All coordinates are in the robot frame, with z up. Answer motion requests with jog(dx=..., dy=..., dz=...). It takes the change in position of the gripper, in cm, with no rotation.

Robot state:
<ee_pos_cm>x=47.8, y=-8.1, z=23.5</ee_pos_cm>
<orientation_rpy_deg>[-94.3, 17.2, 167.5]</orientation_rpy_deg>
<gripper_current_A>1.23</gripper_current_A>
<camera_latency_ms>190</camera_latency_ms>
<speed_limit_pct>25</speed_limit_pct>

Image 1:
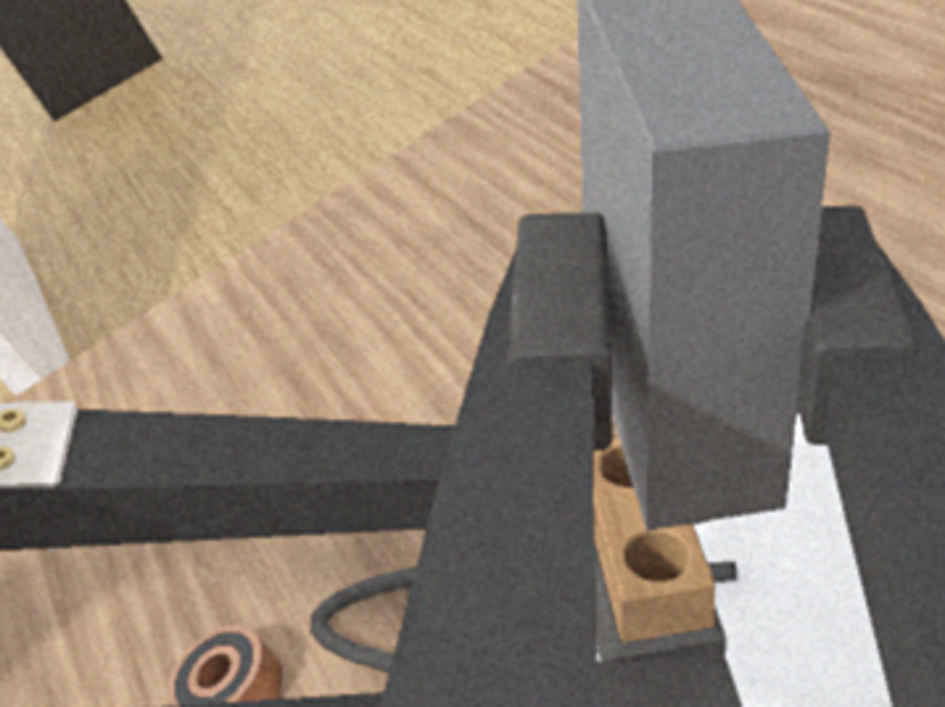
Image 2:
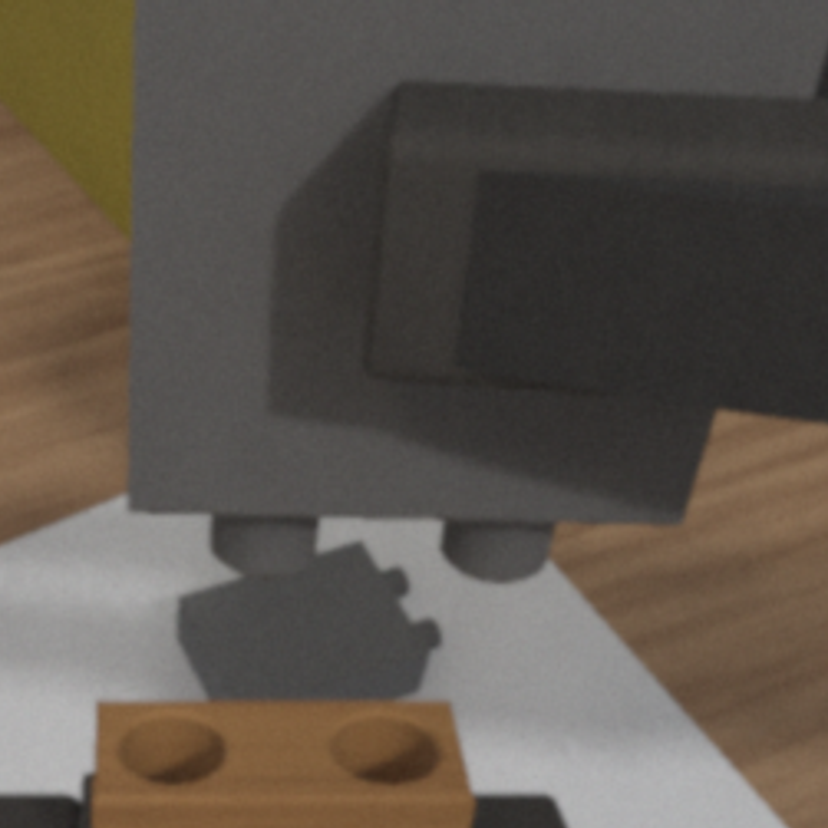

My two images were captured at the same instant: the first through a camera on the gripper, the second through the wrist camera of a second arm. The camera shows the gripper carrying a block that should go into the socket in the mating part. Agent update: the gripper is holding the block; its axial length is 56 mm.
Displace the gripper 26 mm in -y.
jog(dx=0.0, dy=-2.6, dz=0.0)

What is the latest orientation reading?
[-94.3, 17.2, 167.5]
